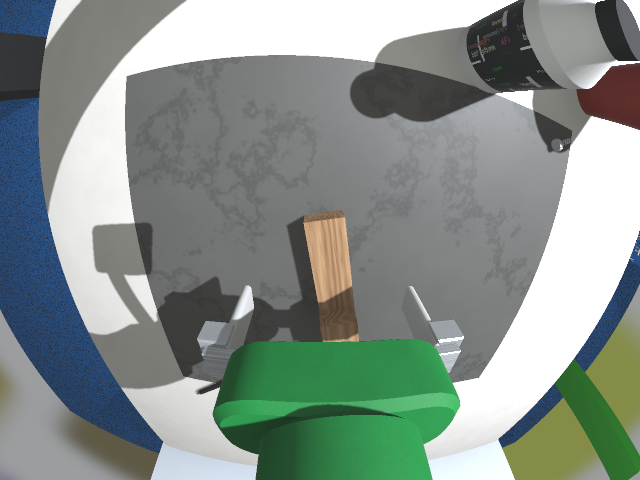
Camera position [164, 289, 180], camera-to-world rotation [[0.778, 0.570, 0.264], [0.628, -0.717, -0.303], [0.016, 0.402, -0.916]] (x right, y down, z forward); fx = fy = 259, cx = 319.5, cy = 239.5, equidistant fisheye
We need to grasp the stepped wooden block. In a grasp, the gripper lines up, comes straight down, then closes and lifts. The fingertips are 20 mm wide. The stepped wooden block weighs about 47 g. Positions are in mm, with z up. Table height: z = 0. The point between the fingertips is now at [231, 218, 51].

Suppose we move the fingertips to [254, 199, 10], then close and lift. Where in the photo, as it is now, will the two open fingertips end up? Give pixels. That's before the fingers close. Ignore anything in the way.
[274, 296] and [390, 296]

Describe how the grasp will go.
It's held firmly, and lifts cleanly.

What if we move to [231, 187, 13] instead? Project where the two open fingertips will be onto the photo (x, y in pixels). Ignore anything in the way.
[242, 294] and [361, 296]

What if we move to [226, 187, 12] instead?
[237, 289] and [356, 291]
